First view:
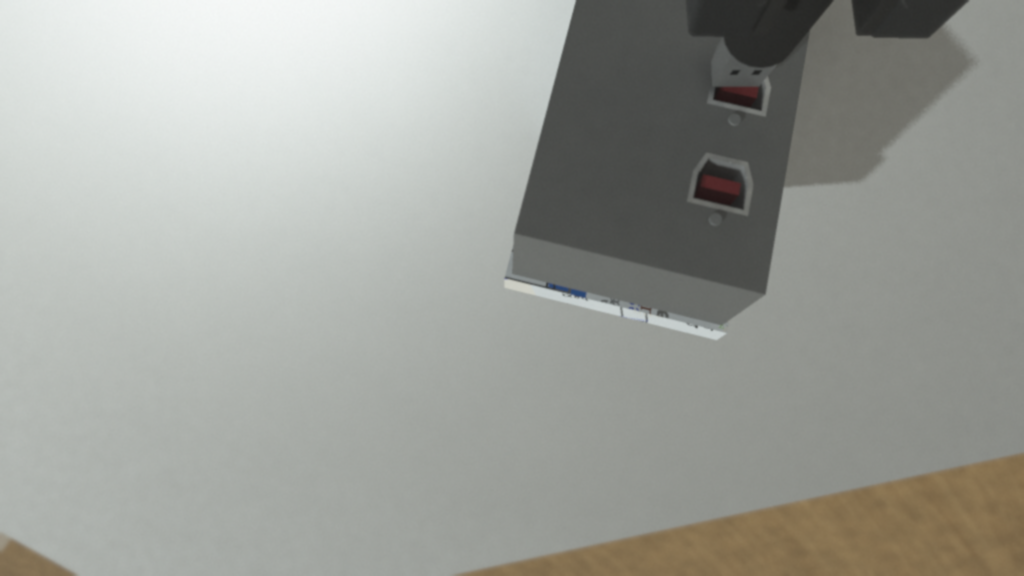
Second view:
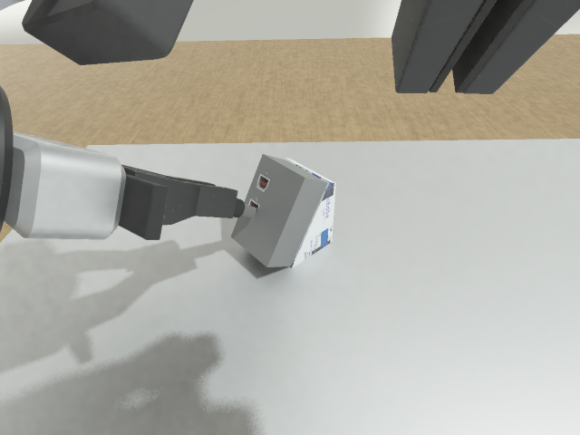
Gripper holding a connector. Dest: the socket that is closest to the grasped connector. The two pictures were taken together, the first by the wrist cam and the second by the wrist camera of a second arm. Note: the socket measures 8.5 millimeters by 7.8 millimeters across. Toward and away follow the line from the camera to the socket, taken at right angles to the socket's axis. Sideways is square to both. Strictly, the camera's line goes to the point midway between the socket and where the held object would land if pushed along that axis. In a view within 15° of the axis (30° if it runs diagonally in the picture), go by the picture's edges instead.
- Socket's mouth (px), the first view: (740, 85)
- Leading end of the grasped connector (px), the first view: (734, 66)
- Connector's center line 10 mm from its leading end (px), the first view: (753, 38)
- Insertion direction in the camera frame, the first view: [-0.01, 0.25, 0.97]
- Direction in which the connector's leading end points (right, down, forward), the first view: [0.00, 0.14, 0.99]
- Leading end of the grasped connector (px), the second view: (251, 212)
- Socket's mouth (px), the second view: (252, 208)
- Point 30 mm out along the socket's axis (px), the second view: (218, 204)
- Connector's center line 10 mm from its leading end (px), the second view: (241, 209)
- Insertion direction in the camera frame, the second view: [0.64, 0.05, 0.76]
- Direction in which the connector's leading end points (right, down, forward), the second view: [0.60, 0.16, 0.78]
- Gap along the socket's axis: 2 mm
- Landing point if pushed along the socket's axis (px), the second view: (253, 212)
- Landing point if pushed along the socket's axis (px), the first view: (730, 72)
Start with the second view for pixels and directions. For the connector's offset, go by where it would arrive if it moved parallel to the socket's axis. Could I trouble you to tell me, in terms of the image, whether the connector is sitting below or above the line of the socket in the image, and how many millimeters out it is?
Below, 3 mm
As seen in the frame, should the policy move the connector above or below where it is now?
Above
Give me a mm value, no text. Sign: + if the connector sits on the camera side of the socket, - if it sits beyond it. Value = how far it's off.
1
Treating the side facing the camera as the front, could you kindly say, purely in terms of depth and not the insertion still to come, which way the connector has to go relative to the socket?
Toward the back
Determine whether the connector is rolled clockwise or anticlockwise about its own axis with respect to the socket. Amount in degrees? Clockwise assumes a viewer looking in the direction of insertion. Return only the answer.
14° anticlockwise
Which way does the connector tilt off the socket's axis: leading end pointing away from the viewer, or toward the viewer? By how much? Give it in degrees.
2° away
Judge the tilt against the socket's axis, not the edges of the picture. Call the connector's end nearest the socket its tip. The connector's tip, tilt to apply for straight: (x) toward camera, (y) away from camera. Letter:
x
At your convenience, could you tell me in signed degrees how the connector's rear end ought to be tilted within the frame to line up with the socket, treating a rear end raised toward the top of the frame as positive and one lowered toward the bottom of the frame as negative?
-7°
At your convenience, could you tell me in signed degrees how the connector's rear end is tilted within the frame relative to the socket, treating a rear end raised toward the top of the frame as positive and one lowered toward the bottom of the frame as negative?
+7°
